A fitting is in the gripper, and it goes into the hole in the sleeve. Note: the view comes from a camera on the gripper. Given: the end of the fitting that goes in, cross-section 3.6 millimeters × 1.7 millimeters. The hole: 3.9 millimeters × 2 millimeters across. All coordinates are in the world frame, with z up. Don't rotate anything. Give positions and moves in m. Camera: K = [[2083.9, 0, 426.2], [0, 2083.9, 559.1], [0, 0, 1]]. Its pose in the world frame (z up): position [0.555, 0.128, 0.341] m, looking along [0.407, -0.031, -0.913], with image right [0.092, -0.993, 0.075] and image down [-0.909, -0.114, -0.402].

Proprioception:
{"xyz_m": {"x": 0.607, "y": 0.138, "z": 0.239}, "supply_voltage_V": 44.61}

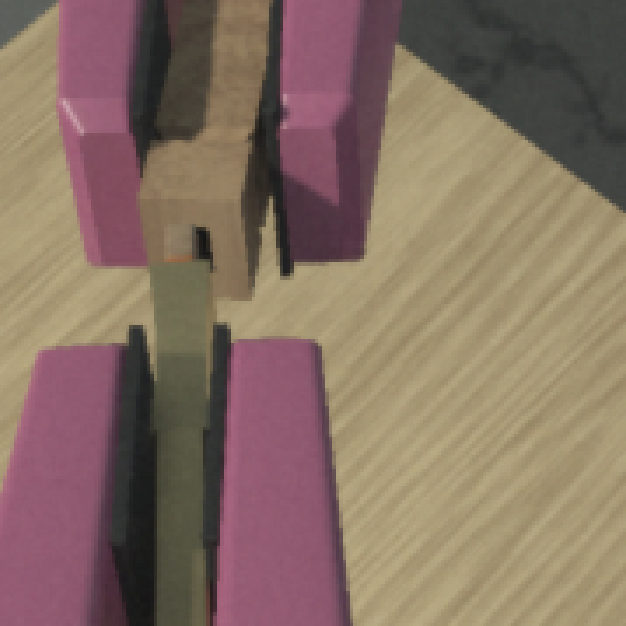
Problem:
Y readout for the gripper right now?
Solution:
0.138 m

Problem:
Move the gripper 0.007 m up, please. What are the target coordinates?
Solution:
{"x": 0.607, "y": 0.138, "z": 0.246}
